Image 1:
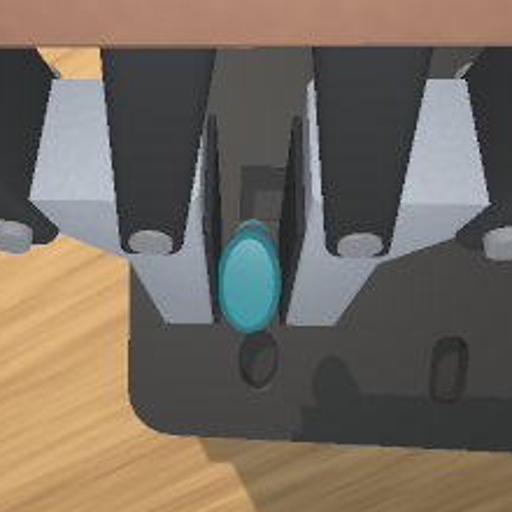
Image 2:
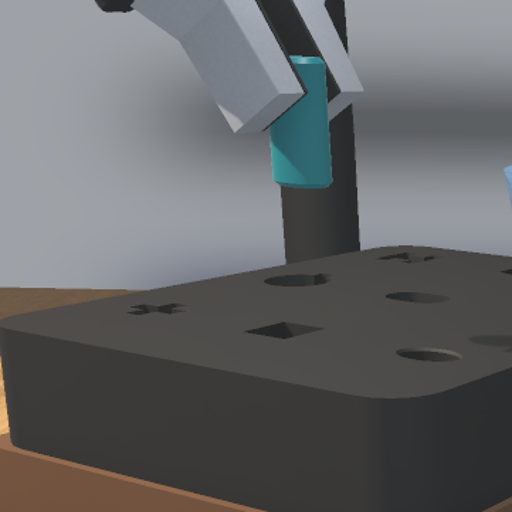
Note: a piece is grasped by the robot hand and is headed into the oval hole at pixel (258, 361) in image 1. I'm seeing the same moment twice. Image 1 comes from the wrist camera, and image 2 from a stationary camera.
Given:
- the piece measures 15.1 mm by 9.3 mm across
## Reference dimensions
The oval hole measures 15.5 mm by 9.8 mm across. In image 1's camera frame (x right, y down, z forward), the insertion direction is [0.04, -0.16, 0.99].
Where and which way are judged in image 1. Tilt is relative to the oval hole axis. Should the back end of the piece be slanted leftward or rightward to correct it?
It should be slanted rightward.
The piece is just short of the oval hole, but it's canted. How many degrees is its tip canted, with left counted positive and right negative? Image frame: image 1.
-2.0°
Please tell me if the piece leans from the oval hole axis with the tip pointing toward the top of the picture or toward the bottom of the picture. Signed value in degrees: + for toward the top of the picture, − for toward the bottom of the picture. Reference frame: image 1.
+0.7
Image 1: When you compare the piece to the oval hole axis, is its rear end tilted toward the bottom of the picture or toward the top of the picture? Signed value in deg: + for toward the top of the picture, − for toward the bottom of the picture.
-0.7
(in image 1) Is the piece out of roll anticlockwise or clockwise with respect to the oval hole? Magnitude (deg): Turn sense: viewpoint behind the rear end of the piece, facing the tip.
anticlockwise, 1.5°
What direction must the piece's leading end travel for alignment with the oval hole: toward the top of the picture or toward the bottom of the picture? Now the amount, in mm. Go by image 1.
down, 31.5 mm
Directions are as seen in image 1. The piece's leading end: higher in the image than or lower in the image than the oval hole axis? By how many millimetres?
higher, 31.5 mm
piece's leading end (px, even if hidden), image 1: (252, 258)
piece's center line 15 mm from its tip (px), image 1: (250, 270)
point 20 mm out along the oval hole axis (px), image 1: (261, 387)
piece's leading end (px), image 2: (302, 185)
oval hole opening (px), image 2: (429, 354)
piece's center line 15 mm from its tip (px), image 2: (298, 117)
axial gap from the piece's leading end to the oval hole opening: 35.4 mm
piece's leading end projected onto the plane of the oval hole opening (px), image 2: (311, 339)
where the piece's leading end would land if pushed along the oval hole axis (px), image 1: (250, 241)
